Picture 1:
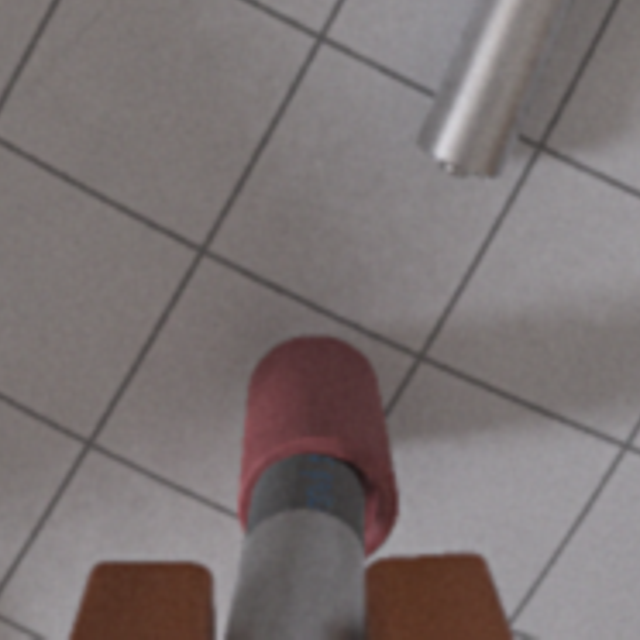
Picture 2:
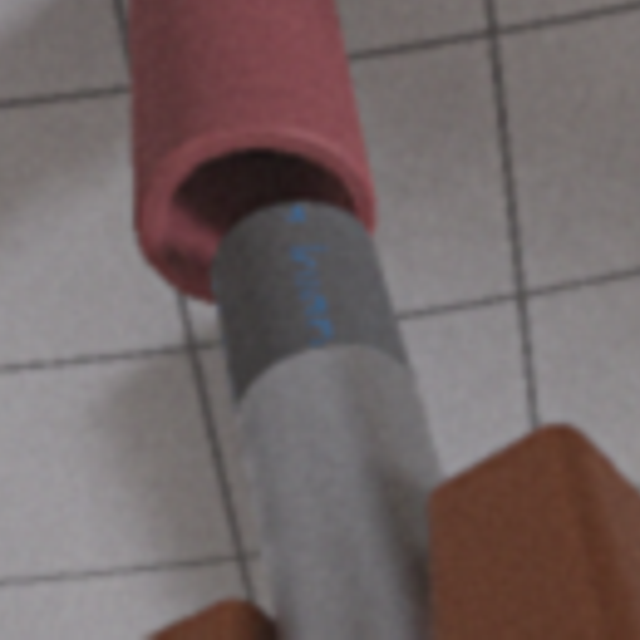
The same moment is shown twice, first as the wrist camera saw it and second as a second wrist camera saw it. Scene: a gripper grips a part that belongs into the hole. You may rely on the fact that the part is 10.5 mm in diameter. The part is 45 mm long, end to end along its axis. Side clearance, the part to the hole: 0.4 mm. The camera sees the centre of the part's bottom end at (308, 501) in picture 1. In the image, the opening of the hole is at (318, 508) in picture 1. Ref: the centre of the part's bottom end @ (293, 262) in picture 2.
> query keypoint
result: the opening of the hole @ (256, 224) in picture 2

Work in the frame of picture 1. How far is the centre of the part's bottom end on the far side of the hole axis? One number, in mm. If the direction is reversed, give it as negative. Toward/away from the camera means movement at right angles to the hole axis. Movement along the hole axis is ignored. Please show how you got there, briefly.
Picture 1: tip at (308, 501), hole at (318, 508)
Picture 2: tip at (293, 262), hole at (256, 224)
Let g be the gap along the axis, d the offset away from picture 1's camera, and s the offset to the right in picture 1
s ≈ -1.0 mm
In picture 1 it looks -0.7 mm out along the axis: 0.43 g + 0.9 d + 0.01 s = -0.7
In picture 2 it looks 2.8 mm out along the axis: 0.62 g - 0.65 d + 0.44 s = 2.8
Solving: g = 2.9 mm, d = -2.2 mm
So: -2.2
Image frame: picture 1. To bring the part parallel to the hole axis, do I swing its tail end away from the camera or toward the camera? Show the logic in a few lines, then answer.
Tip at (308, 501)
20 mm back along its center line: (299, 591)
If it were straight, that would be at (310, 599)
The difference has a component of 8.3 px toward the camera
At about 10.12 px/mm, that's 8.3 / 10.12 = 0.8 mm
Its tail end leans asin(0.8 / 20) = 2° that way, so its tip points away from the camera
So: away
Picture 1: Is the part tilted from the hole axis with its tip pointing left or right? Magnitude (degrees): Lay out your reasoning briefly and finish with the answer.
Tip at (308, 501)
20 mm back along its center line: (299, 591)
If it were straight, that would be at (310, 599)
The difference has a component of 10.6 px left
At about 12.54 px/mm, that's 10.6 / 12.54 = 0.8 mm
Its tail end leans asin(0.8 / 20) = 2° that way, so its tip points right
So: right, 2 deg
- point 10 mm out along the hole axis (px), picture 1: (320, 553)
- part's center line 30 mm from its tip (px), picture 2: (378, 609)
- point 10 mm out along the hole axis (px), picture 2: (267, 322)
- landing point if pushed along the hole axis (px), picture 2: (289, 235)
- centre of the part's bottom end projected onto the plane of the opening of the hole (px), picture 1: (307, 489)
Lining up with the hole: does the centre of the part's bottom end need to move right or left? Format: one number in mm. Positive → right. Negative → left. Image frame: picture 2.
-2.0
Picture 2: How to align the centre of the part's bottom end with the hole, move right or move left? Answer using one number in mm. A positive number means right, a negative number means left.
-2.0
